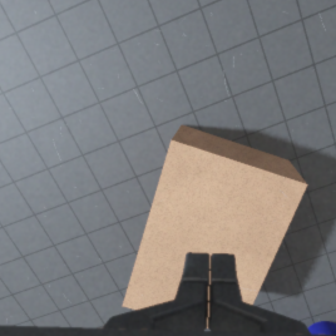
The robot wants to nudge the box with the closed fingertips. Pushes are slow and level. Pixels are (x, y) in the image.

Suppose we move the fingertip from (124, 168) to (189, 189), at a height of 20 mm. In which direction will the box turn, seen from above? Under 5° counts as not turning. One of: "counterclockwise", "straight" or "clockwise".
clockwise
